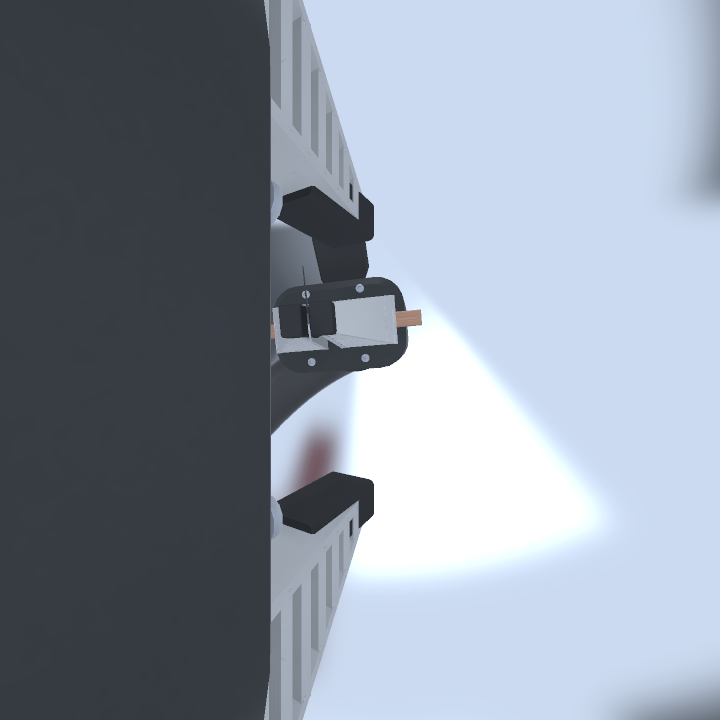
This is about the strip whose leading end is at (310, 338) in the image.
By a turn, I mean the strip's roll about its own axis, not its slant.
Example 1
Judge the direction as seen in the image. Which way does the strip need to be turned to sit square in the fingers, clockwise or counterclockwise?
Counterclockwise
